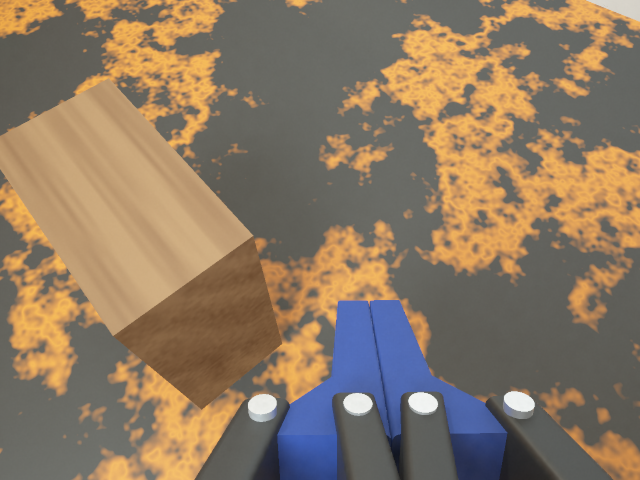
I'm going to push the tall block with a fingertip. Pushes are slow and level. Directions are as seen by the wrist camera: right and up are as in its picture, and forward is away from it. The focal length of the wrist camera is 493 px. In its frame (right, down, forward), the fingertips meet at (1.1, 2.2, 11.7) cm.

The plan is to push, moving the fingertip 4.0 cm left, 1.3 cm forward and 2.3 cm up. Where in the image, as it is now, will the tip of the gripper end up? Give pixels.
(209, 238)

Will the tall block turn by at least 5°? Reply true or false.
true

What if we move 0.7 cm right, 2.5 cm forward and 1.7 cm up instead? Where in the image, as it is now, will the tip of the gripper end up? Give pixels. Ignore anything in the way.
(385, 259)

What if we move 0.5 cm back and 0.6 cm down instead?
(370, 362)

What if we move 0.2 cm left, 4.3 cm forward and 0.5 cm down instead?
(347, 324)
